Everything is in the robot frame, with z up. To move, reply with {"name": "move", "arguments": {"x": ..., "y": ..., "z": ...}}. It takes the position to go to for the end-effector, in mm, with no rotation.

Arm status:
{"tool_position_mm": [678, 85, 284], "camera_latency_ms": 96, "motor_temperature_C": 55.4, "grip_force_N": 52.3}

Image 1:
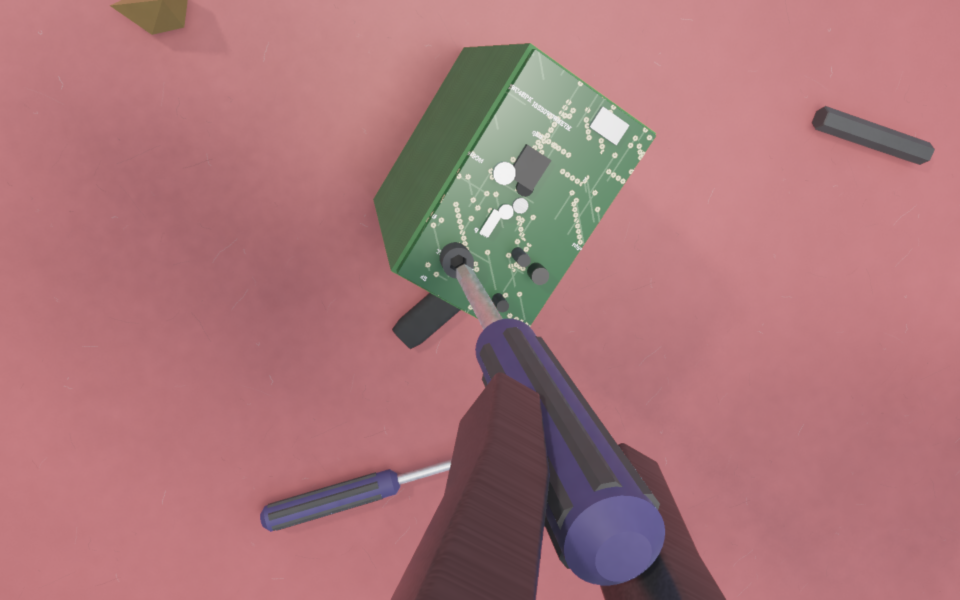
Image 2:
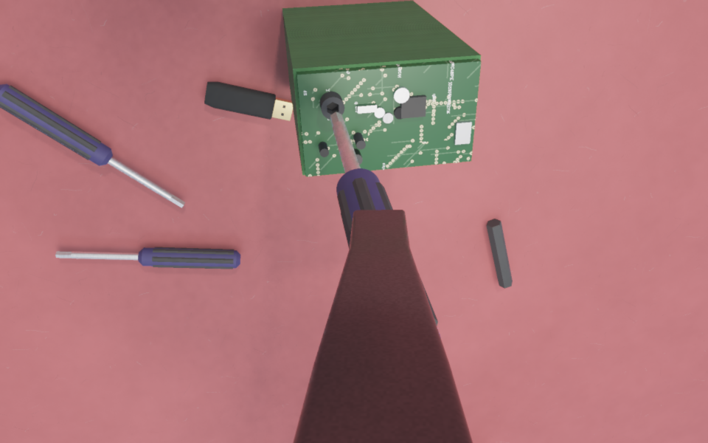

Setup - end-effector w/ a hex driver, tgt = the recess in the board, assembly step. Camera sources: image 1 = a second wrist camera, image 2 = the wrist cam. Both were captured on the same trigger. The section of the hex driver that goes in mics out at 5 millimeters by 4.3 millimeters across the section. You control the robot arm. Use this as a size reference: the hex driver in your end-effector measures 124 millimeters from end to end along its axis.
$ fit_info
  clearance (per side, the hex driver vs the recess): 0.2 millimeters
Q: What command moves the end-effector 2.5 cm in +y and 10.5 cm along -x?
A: {"name": "move", "arguments": {"x": 573, "y": 110, "z": 284}}
